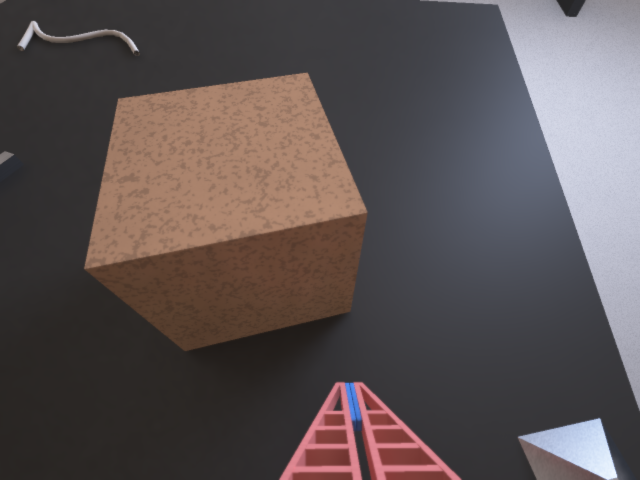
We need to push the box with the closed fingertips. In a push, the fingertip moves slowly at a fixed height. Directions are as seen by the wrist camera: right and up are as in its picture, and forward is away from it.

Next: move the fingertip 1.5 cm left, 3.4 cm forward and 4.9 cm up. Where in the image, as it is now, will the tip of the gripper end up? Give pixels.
[314, 264]

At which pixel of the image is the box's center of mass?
[244, 214]

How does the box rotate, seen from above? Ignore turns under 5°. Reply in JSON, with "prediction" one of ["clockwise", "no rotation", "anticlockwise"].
{"prediction": "anticlockwise"}

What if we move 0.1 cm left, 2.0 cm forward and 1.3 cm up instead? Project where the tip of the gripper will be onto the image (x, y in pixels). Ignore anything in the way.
[344, 341]

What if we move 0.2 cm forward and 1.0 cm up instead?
[348, 362]

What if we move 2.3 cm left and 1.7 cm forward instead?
[297, 371]
